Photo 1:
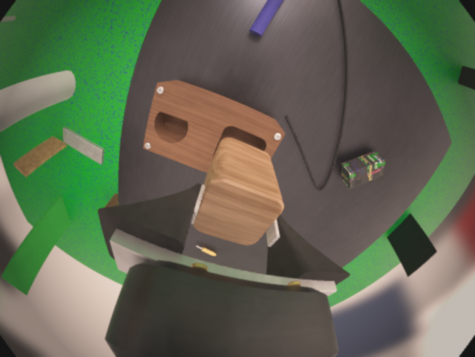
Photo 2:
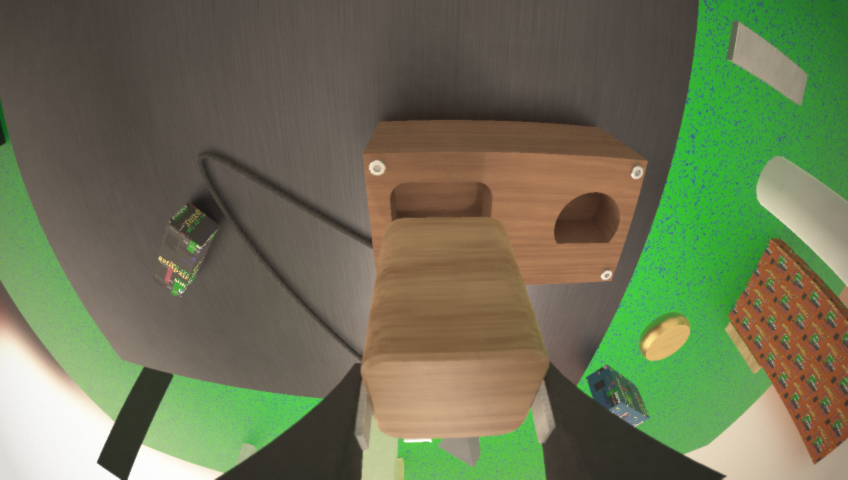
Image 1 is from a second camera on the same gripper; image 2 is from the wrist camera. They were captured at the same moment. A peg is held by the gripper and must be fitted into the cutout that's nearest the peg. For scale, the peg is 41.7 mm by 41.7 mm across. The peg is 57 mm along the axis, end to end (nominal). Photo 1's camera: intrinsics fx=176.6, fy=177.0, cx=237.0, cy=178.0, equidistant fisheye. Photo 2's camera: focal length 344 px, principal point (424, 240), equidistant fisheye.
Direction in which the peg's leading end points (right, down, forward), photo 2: [0.00, -0.55, 0.83]
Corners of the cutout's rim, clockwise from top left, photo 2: (388, 182), (494, 181), (486, 265), (395, 266)
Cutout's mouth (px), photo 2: (441, 227)
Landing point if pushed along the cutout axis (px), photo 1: (238, 152)
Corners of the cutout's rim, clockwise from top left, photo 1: (226, 123), (269, 141), (249, 177), (210, 162)
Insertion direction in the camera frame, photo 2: [0.00, -0.55, 0.83]
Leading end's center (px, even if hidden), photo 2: (444, 266)
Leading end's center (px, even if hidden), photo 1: (238, 166)
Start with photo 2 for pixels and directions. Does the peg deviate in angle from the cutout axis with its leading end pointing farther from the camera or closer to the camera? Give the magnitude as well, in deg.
0°
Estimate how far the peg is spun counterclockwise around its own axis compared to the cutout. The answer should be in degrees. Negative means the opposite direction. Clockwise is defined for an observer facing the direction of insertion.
0
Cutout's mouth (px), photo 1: (238, 152)
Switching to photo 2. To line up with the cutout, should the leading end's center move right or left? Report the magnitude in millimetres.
0 mm
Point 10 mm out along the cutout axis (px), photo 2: (442, 239)
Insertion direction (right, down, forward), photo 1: [0.02, -0.54, 0.84]
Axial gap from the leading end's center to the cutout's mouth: 28 mm
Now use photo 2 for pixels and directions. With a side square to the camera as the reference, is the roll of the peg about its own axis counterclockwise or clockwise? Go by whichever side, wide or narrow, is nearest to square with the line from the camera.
Clockwise
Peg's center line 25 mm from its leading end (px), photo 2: (448, 315)
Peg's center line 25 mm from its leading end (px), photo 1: (237, 185)
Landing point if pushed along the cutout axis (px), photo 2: (441, 226)
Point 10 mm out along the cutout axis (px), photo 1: (238, 156)
